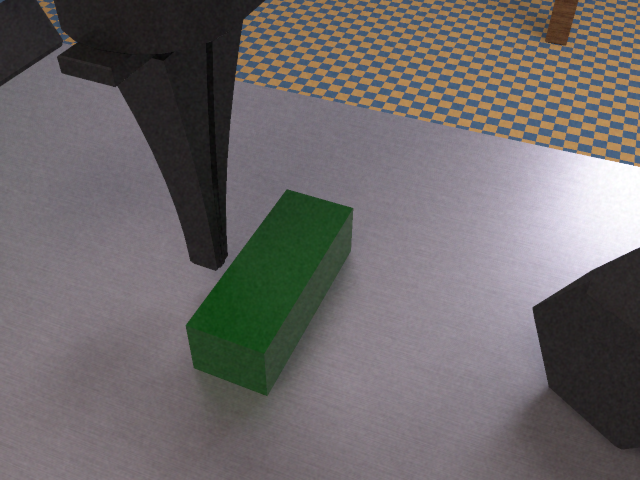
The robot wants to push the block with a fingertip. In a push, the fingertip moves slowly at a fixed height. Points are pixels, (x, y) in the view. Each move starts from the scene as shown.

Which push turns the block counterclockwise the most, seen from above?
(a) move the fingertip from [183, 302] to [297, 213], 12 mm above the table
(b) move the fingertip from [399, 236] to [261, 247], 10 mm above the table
(b)
